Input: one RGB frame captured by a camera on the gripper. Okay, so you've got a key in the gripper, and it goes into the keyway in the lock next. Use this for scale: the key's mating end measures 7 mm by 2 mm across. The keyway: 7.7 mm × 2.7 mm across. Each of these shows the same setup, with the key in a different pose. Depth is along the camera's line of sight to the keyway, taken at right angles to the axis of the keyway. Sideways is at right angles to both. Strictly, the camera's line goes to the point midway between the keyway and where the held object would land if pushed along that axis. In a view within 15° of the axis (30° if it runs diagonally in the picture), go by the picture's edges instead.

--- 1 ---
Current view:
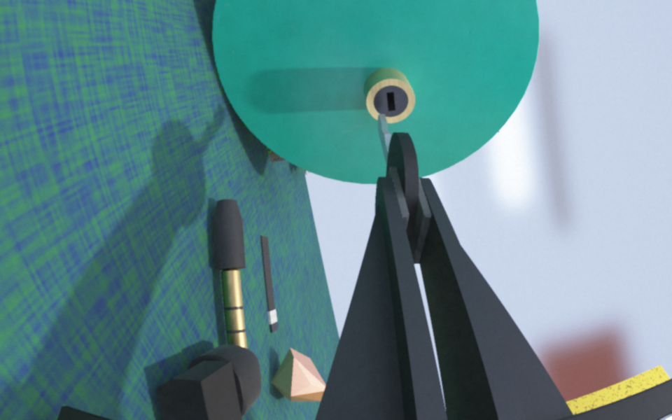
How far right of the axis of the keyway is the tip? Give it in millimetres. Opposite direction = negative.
-5
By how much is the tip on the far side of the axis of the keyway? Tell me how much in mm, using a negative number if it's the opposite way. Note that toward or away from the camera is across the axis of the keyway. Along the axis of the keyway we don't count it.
3
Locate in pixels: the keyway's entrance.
[391, 101]

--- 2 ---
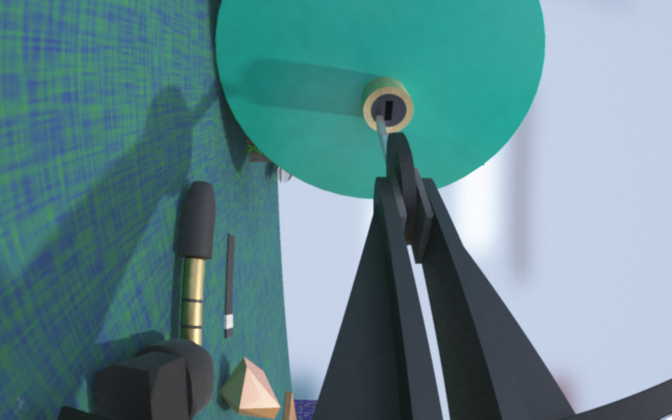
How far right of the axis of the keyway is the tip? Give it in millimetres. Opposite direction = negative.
-5
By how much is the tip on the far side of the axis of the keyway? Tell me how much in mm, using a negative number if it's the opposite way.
2
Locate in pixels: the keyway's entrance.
[388, 110]

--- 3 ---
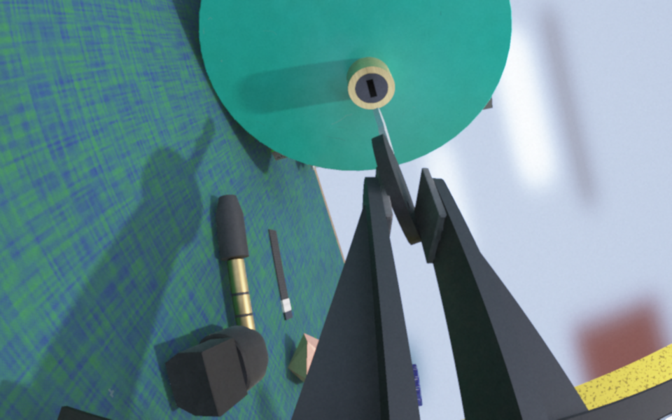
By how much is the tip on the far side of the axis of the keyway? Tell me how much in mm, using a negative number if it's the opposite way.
3
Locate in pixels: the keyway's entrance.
[371, 88]

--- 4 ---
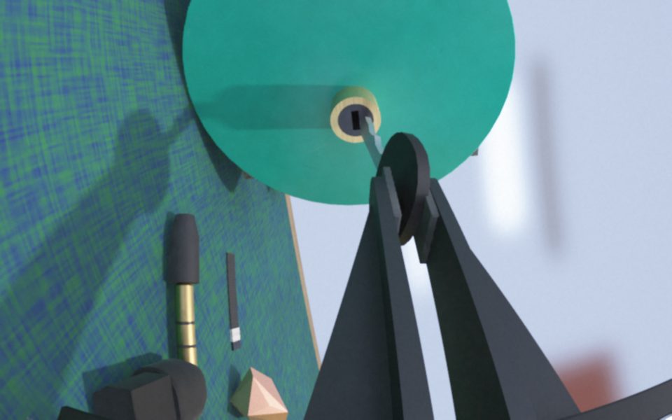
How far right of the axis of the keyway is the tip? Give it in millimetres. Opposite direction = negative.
3
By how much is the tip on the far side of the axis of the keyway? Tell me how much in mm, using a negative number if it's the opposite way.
1
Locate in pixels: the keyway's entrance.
[355, 120]

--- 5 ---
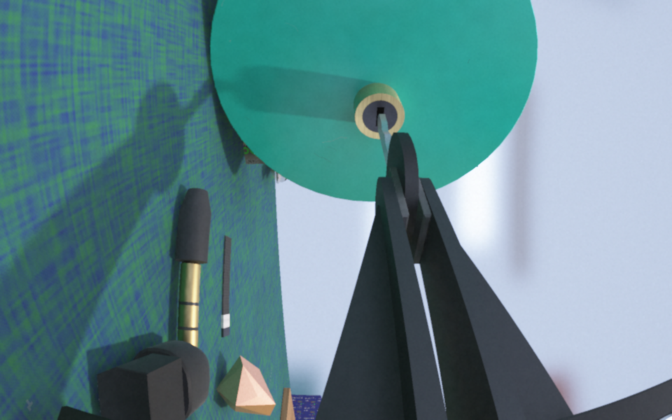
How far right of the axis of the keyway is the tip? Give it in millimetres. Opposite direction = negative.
0
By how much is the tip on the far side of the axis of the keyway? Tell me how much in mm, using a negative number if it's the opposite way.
0
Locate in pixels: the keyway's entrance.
[380, 116]

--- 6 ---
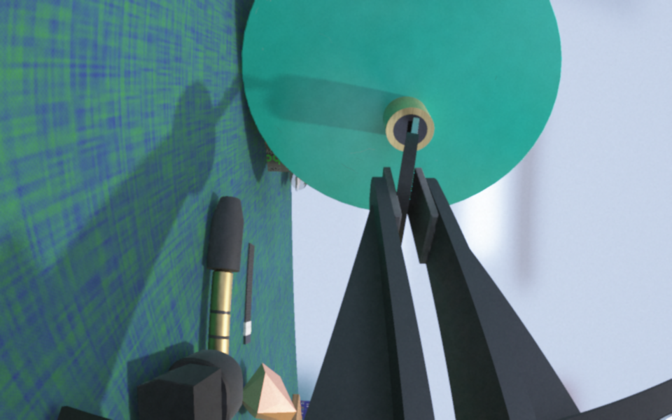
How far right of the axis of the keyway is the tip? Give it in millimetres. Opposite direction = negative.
3
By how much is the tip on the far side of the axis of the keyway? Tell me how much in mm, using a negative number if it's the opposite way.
-3
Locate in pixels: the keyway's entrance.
[410, 130]

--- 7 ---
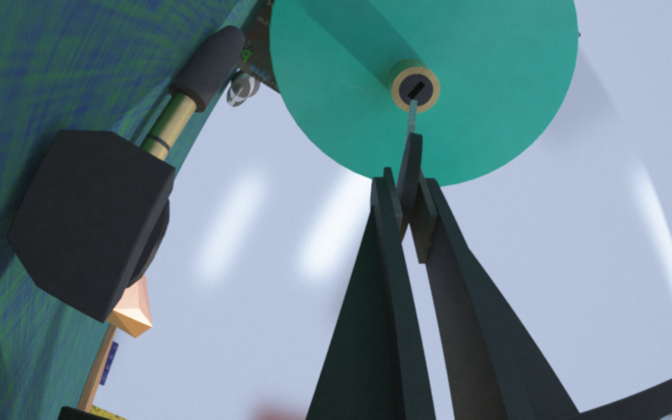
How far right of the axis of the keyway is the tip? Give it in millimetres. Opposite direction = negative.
-3
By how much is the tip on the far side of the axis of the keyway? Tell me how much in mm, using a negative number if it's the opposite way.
1
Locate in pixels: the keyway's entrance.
[416, 90]
